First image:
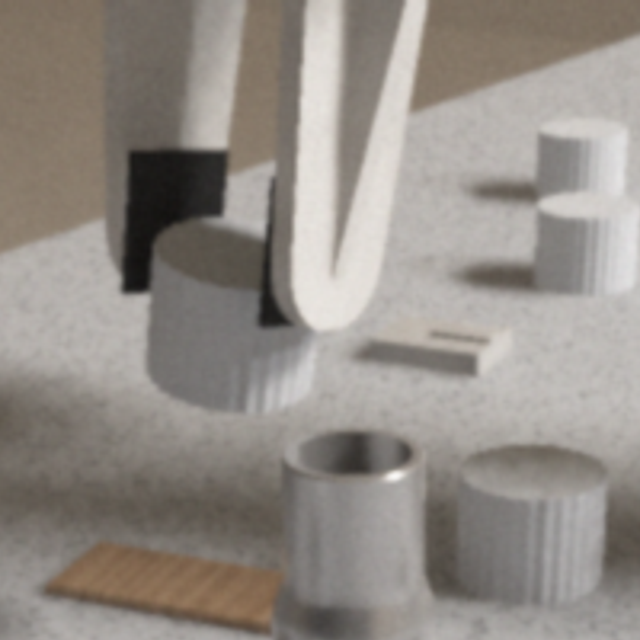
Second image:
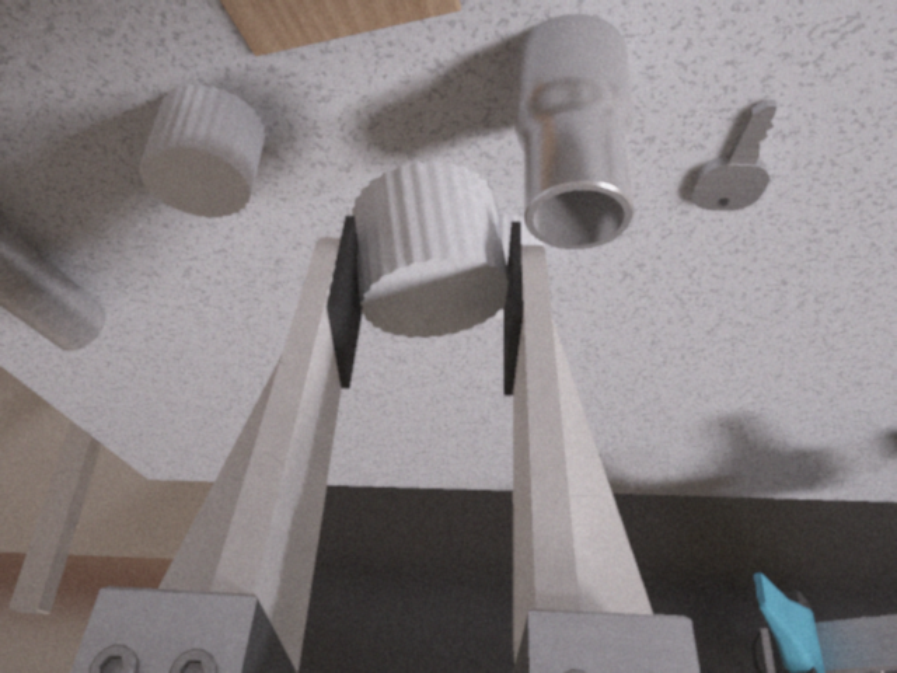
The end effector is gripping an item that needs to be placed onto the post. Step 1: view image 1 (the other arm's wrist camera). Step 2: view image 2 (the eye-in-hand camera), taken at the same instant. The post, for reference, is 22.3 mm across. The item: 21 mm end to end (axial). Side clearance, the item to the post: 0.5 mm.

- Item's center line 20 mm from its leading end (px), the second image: (436, 297)
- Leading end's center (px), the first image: (228, 372)
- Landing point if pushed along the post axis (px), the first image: (229, 398)
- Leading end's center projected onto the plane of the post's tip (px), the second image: (424, 192)
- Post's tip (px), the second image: (578, 219)

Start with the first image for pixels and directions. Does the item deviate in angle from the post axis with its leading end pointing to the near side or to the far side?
Far side
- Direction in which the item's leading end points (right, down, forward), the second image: [-0.14, -0.86, 0.49]

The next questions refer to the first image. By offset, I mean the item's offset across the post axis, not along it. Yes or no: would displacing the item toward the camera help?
Yes

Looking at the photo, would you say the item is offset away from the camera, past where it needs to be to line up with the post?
Yes
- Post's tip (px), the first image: (353, 452)
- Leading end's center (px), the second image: (422, 209)
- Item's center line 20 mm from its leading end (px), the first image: (240, 258)
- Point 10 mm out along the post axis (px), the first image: (353, 390)
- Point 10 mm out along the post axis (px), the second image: (580, 259)
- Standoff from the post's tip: 4.4 mm

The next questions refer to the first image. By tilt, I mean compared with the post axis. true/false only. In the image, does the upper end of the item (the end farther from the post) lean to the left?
false

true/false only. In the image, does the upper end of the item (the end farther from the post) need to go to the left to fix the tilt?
true

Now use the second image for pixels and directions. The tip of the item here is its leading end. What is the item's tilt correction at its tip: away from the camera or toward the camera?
The tip needs 1.7° away from the camera.

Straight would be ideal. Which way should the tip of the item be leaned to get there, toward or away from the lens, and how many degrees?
Away from the lens, 1.7°

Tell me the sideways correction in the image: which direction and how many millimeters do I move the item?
Right, 31.0 mm

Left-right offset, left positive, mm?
31.0 mm

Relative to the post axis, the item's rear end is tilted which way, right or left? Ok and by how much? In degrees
Right, 10.7°
